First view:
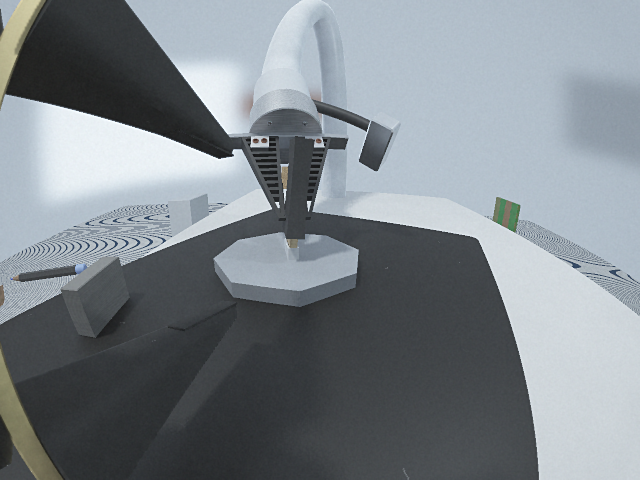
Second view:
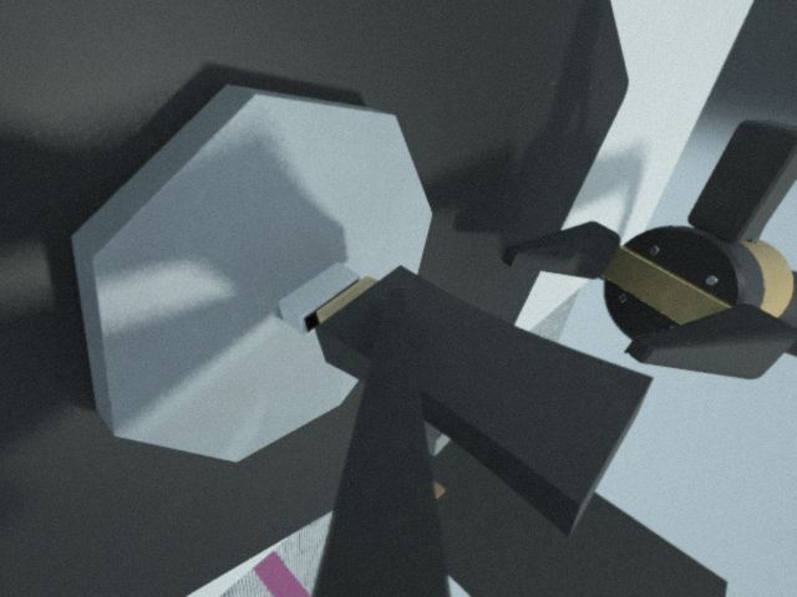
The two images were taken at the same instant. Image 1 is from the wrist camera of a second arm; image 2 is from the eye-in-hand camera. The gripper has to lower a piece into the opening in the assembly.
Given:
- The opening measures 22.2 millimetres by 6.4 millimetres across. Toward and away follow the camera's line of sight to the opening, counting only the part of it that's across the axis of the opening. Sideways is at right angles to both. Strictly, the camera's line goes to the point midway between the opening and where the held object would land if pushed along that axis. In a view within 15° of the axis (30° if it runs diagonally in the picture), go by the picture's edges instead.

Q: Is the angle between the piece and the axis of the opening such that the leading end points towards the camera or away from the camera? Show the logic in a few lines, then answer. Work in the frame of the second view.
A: Leading end at [343, 299]
50 mm back along its center line: [477, 376]
If it were straight, that would be at [477, 385]
The difference has a component of 4.3 px towards the camera
At about 1.14 px/mm, that's 4.3 / 1.14 = 3.8 mm
Its back end leans asin(3.8 / 50) = 4° that way, so its leading end points away from the camera
Answer: Away
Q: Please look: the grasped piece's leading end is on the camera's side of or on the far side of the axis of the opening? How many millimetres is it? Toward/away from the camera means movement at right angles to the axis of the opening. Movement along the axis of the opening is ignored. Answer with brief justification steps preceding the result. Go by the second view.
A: The second view: leading end at [343, 299], opening at [333, 305]
The first view: leading end at [291, 243], opening at [291, 242]
Let g be the gap along the axis, d the offset away from the second view's camera, and s the offset downward in the second view
s ≈ -3.1 mm
In the second view it looks 1.6 mm out along the axis: 0.79 g + 0.61 d + 0.01 s = 1.6
In the first view it looks -0.8 mm out along the axis: 0.94 g - 0.2 d + 0.26 s = -0.8
Solving: g = 0.5 mm, d = 2.1 mm
Answer: 2.1 mm to the far side
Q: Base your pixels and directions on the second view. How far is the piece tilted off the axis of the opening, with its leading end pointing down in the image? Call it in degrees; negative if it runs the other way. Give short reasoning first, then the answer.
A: Leading end at [343, 299]
50 mm back along its center line: [477, 376]
If it were straight, that would be at [477, 385]
The difference has a component of 7.8 px up in the image
At about 4.01 px/mm, that's 7.8 / 4.01 = 1.9 mm
Its back end leans asin(1.9 / 50) = 2° that way, so its leading end points down in the image
Answer: 2
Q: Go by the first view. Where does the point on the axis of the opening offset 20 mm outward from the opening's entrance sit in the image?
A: [291, 219]
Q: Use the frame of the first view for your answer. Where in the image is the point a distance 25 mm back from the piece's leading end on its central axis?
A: [294, 213]
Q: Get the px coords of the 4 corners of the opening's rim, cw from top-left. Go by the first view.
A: [286, 238], [293, 238], [297, 246], [289, 247]
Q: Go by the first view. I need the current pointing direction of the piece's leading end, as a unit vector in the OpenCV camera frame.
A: [-0.11, 0.94, 0.33]
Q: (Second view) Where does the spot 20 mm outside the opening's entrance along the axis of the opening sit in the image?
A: [380, 336]
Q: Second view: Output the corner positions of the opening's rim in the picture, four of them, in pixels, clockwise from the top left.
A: [303, 318], [358, 278], [360, 293], [307, 333]
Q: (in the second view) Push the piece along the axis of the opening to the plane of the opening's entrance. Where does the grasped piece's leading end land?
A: [342, 299]
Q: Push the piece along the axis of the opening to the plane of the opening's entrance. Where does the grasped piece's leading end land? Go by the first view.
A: [291, 244]
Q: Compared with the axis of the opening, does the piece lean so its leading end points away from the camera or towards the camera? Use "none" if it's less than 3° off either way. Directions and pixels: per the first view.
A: none
